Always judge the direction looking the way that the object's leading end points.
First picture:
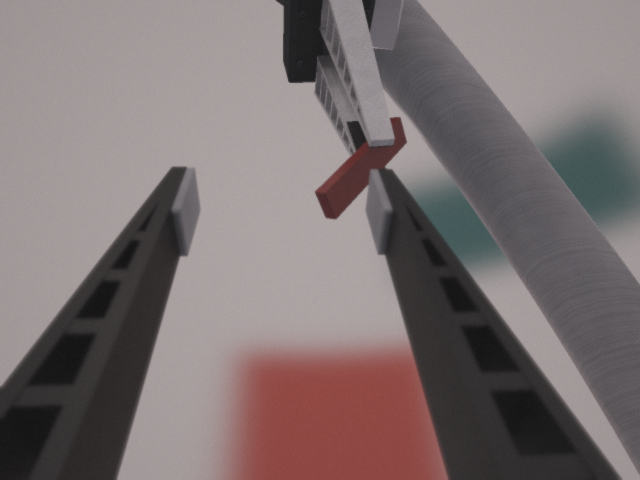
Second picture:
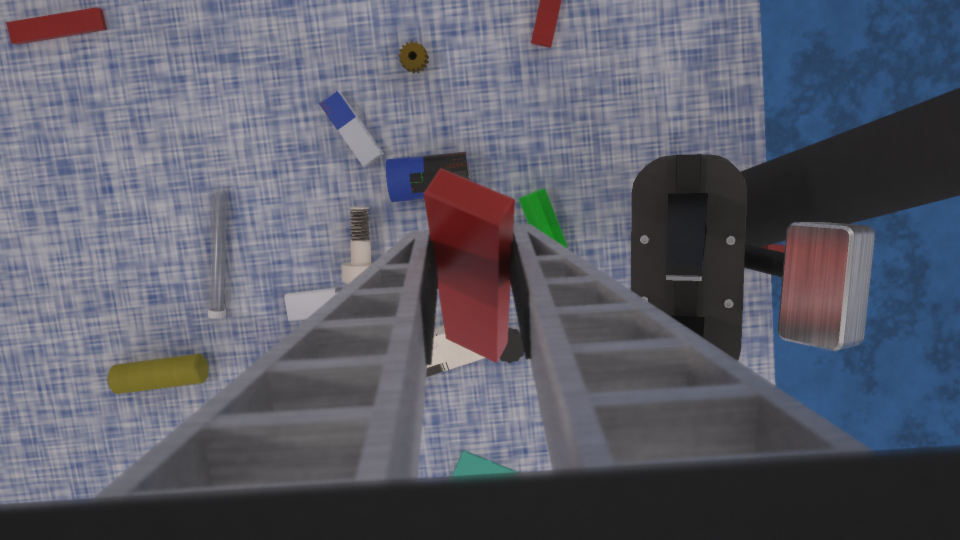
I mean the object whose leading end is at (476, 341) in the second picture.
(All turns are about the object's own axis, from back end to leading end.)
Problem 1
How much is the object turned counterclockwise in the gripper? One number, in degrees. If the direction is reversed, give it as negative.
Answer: -31
